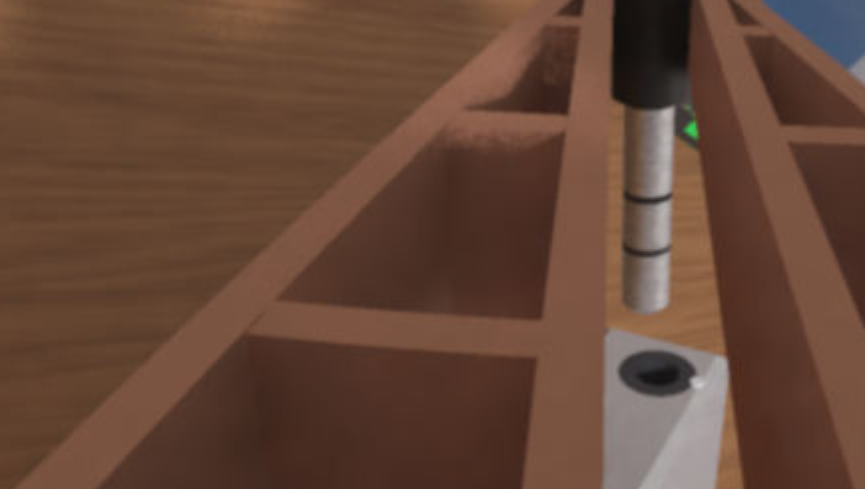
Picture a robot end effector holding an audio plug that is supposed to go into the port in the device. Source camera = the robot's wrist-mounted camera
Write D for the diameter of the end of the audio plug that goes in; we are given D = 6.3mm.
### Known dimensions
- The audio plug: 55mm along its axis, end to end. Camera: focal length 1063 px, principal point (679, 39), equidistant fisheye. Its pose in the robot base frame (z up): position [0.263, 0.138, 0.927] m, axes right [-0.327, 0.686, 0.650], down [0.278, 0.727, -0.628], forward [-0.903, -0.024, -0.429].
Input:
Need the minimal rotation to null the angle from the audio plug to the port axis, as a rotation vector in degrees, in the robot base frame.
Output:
[-3, 2, 2]
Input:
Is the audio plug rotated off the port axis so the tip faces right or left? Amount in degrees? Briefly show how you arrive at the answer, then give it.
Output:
Tip at (645, 305)
30 mm back along its center line: (649, 95)
If it were straight, that would be at (658, 100)
The difference has a component of 10.1 px left
At about 8.05 px/mm, that's 10.1 / 8.05 = 1.3 mm
Its tail end leans asin(1.3 / 30) = 2° that way, so its tip points right
Answer: right, 2°
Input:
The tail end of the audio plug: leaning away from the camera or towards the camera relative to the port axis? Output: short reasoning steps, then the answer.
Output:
If it were straight, the audio plug would be seen about 57° from end-on
It's seen about 61° from end-on
Its tail end leans 61 - 57 = 4° away from the camera, so its tip points towards the camera
Answer: away
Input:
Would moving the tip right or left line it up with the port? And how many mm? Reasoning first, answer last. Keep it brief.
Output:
Tip at (645, 305), port at (657, 372)
Gap along the axis ≈ 14.8 mm
Pushed straight in, it lands at (639, 392)
Its miss has a component of 16.7 px left
Scale that way ≈ 6.95 px/mm
Offset = 16.7 / 6.95 = 2.4 mm
Answer: right, 2.4 mm
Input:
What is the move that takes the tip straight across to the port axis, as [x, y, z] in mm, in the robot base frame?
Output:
[-5.5, 0.6, 0.5]
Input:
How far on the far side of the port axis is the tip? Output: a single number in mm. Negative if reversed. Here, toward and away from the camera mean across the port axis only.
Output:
-5.0
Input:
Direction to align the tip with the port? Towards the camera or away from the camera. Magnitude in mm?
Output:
away, 5.0 mm
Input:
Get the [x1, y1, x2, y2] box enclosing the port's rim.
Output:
[635, 359, 679, 386]
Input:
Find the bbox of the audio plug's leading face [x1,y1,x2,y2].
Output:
[628, 298, 661, 314]
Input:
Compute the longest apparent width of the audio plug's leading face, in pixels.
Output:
33 px
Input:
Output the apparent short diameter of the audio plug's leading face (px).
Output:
16 px
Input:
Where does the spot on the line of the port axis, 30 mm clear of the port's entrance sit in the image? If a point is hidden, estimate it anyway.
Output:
(671, 191)
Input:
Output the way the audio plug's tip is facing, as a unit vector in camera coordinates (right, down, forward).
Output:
[-0.03, 0.97, 0.26]
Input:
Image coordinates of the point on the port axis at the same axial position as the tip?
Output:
(663, 287)
